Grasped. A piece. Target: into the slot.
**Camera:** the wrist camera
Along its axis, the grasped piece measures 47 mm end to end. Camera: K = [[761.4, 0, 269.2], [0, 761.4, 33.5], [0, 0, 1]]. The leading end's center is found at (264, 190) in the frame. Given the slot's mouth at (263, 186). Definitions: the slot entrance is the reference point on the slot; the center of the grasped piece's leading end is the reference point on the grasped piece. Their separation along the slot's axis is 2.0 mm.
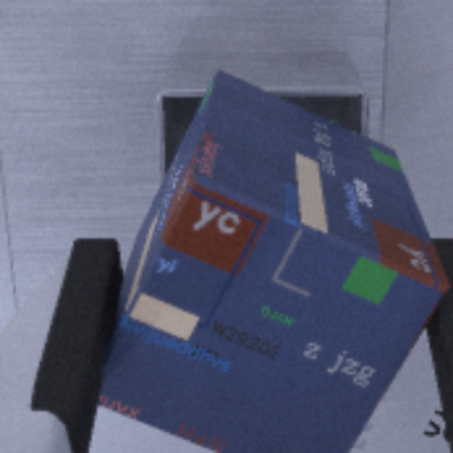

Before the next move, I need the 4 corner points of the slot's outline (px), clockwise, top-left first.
(162, 96), (362, 94), (356, 269), (169, 272)

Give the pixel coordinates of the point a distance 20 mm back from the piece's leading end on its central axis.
(263, 243)

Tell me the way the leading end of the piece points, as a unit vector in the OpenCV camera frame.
[0.00, -0.24, 0.97]

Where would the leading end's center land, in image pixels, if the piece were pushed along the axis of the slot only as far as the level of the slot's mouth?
(264, 185)

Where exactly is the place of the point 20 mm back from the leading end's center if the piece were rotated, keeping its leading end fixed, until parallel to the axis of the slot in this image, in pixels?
(267, 246)

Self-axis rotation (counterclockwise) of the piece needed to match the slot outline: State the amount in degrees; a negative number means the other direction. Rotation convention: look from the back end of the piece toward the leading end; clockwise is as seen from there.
26

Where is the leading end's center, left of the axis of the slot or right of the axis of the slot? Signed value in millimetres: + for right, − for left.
0

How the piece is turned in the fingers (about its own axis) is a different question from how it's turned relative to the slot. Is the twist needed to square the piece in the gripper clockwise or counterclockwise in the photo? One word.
counterclockwise

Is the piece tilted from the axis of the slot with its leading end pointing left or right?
right

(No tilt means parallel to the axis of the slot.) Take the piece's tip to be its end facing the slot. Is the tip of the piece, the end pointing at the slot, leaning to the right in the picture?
Yes

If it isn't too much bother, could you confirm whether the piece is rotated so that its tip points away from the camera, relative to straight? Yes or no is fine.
Yes

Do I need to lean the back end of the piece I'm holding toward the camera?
No.
